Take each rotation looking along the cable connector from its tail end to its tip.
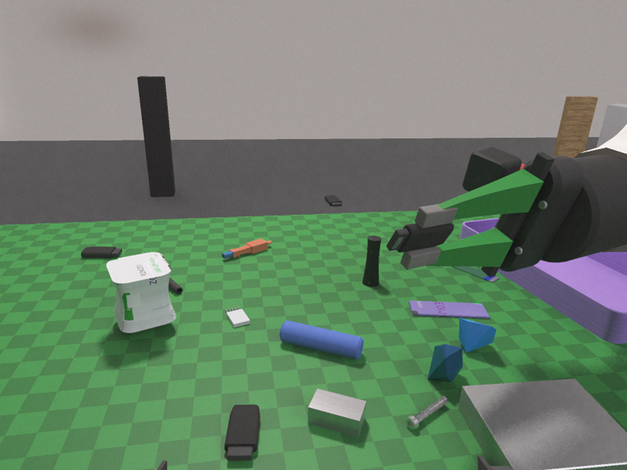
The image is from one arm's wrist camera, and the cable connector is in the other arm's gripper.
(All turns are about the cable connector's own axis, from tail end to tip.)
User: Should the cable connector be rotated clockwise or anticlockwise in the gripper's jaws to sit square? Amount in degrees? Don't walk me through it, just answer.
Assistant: 13° clockwise
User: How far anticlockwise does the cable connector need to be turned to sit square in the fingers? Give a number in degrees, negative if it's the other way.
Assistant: -13
